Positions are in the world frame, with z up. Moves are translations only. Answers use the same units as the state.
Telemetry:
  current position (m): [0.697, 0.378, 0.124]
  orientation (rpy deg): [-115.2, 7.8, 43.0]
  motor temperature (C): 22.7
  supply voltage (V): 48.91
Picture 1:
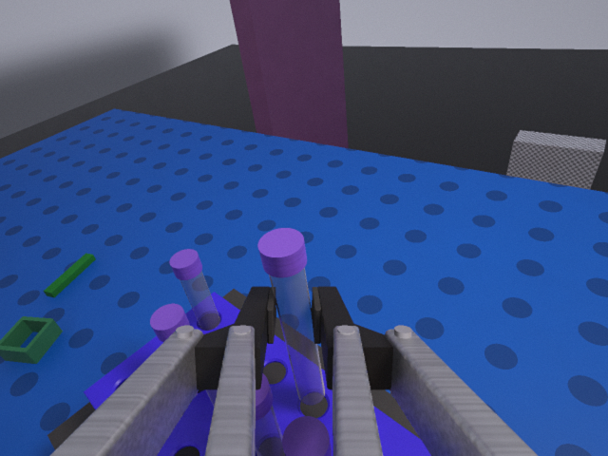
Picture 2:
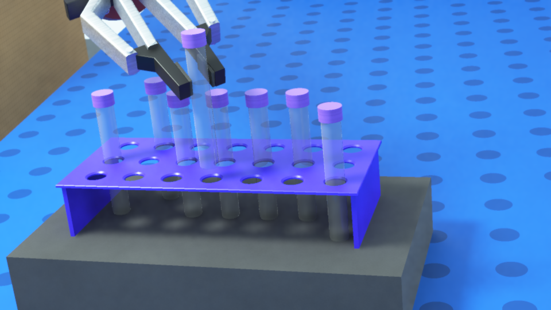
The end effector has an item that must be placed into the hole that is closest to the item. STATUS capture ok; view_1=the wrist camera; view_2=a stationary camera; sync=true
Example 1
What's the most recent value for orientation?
[-115.2, 7.8, 43.0]

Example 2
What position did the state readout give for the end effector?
[0.697, 0.378, 0.124]
